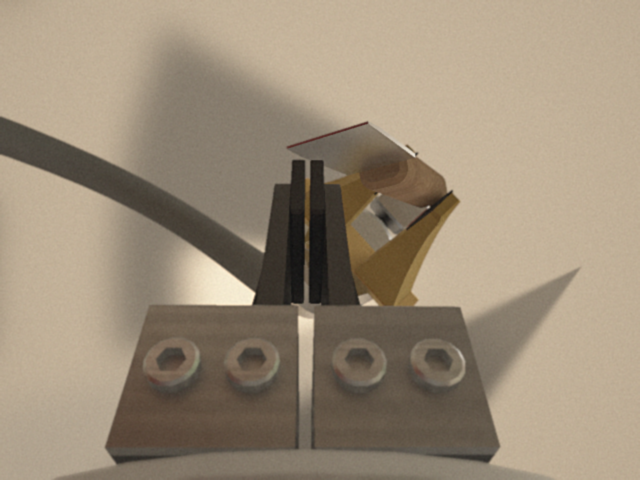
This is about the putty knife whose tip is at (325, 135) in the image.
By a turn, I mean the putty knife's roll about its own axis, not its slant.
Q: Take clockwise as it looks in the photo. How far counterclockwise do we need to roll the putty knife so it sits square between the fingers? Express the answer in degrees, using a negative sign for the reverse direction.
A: 30
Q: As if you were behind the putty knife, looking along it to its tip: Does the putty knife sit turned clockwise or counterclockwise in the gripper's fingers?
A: Counterclockwise
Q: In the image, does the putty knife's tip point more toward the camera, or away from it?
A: Toward
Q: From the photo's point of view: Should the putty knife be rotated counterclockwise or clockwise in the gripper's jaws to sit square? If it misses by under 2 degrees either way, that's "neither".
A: Counterclockwise
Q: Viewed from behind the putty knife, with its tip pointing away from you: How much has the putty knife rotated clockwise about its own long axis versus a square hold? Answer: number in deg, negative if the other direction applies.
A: -30
